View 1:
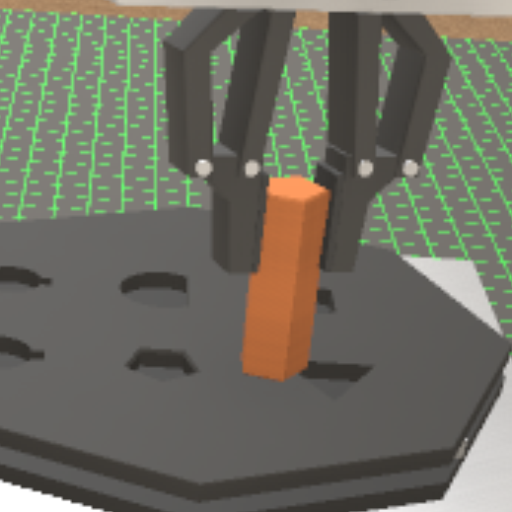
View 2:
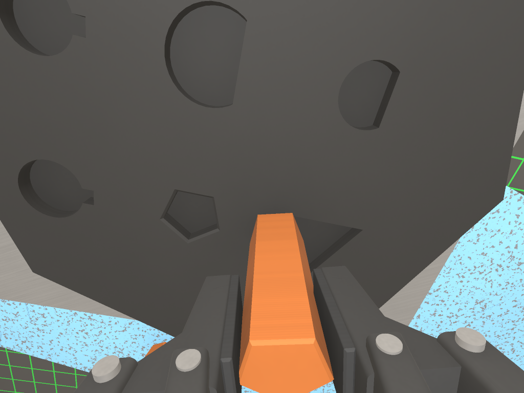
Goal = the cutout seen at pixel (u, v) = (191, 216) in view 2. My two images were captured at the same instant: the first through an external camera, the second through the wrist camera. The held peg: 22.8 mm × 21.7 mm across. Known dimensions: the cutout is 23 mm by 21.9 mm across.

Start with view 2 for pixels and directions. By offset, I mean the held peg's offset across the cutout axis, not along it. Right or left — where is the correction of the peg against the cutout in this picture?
Left
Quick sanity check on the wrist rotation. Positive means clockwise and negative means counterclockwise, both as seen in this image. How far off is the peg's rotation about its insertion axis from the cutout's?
-16°
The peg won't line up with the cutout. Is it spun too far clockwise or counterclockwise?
It's spun 16° too far counterclockwise.
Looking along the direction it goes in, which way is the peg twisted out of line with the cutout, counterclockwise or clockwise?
It's twisted 16° counterclockwise out of line.
